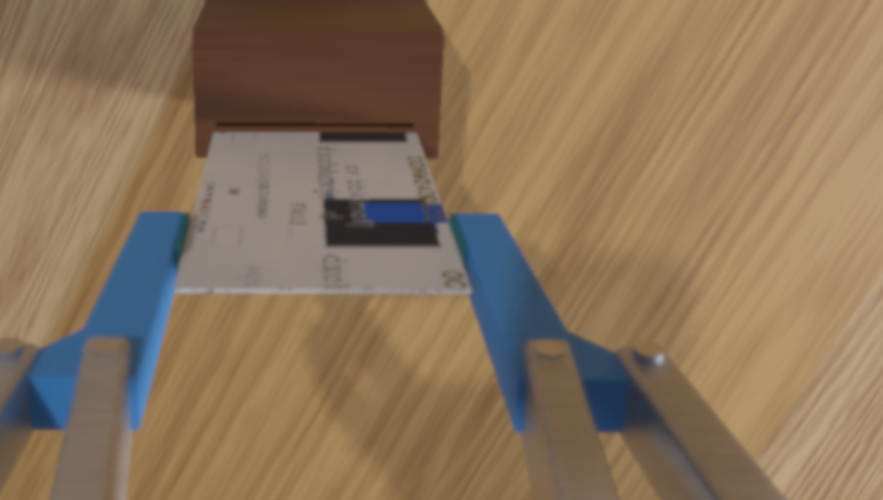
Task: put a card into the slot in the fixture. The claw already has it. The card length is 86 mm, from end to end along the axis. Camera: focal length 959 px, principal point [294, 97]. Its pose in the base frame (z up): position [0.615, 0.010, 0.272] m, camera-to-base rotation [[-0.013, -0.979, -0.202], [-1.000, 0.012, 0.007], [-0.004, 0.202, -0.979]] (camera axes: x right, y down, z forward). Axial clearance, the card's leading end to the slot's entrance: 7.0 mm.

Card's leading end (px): [315, 133]
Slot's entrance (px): [314, 124]
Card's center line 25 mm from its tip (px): [316, 168]
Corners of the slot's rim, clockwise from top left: [219, 122], [410, 123], [410, 127], [219, 126]
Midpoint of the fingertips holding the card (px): [319, 232]
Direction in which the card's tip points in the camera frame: [0.01, -0.30, 0.95]
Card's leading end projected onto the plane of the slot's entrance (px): [314, 125]
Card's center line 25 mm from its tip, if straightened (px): [316, 168]

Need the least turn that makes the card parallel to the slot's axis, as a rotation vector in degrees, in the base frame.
[0, 0, 0]

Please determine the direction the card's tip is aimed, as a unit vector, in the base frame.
[0.10, 0.00, -1.00]

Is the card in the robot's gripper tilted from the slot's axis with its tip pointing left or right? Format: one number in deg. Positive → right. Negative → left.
0

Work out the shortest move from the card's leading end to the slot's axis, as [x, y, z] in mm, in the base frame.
[0.1, 0.0, 0.0]

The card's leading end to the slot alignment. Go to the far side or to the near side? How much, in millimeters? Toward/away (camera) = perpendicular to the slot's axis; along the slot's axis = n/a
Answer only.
0 mm
